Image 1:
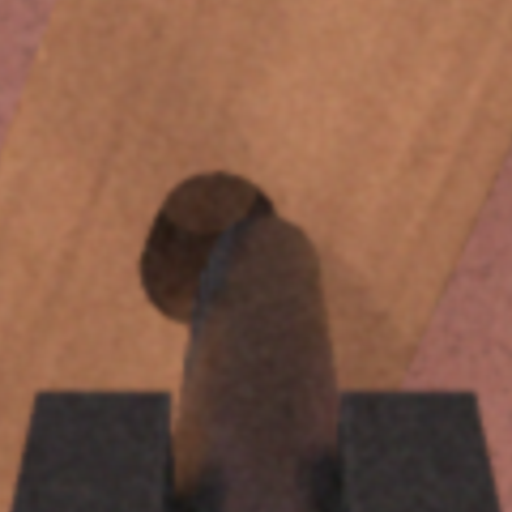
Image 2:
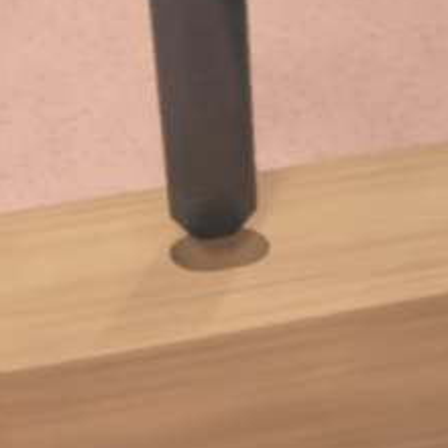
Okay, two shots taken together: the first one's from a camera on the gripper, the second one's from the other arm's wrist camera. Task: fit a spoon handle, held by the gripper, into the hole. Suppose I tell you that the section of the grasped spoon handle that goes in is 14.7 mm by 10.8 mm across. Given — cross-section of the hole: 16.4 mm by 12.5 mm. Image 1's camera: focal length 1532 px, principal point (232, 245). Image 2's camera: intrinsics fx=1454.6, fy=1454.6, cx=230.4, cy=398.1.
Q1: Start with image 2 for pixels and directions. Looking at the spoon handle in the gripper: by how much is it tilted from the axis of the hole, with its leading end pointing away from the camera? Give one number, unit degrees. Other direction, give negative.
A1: +2

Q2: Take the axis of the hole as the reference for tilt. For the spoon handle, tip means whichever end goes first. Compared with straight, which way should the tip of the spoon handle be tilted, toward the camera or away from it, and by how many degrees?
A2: Toward the camera, 2°

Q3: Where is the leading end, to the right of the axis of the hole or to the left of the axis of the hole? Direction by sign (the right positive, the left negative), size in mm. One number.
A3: -0.6

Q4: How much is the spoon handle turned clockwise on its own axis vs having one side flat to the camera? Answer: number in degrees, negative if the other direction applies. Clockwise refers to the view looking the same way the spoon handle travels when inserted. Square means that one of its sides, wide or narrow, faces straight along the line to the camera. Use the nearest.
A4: -11

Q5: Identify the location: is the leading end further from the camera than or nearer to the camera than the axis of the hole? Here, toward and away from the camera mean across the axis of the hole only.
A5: Further

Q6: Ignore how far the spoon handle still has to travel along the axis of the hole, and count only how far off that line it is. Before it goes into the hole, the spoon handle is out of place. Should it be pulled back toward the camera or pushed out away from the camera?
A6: Pulled back

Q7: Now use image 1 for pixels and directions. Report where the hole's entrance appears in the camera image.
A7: (209, 251)

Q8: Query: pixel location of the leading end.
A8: (255, 276)

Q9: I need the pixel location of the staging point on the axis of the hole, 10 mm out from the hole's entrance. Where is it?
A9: (208, 281)

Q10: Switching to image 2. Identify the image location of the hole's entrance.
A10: (219, 249)

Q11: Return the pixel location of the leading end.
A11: (214, 228)

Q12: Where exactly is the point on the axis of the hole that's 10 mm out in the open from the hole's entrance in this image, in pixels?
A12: (216, 195)

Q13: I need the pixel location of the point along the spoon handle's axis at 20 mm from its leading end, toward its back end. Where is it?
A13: (206, 119)

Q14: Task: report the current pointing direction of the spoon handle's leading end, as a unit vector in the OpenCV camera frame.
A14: [0.06, 0.77, 0.64]

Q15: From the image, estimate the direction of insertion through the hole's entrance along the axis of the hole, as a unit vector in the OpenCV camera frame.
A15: [0.04, 0.79, 0.61]

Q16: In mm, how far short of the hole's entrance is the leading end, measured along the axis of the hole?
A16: 1.0 mm

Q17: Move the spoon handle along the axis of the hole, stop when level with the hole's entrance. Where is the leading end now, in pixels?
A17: (215, 233)

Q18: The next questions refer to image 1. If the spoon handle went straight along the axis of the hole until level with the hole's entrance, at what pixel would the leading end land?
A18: (255, 273)
